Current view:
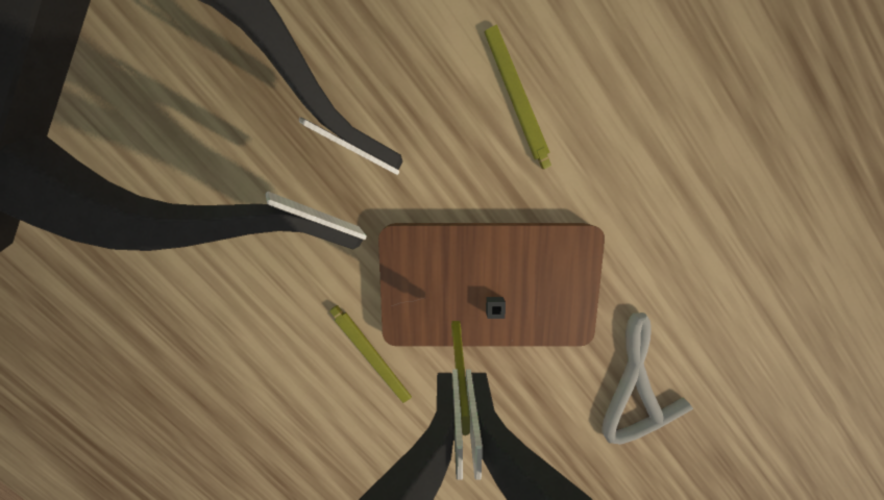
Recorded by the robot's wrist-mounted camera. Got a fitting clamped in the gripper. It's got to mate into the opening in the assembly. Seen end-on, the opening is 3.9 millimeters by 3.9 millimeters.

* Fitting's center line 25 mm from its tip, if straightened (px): (458, 355)
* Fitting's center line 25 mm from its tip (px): (458, 355)

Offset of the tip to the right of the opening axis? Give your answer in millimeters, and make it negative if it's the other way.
-18.1
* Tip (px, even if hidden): (455, 323)
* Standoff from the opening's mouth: 4.7 mm
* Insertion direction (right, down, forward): [0.00, -0.22, 0.98]

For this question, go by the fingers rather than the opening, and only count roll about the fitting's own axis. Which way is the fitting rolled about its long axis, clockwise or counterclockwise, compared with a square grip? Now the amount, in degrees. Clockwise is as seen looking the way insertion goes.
Unclear from this view: probably between 8.0° clockwise and 24.0° counterclockwise. A closer look or another angle would help.
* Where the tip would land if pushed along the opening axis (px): (455, 319)
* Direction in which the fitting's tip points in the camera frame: [0.00, -0.22, 0.98]

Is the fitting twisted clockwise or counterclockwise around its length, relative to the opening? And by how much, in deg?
Unclear from this view: somewhere between 18.0° clockwise and 13.0° counterclockwise. A closer look or another angle would help.
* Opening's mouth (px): (496, 310)
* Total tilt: 0.0°
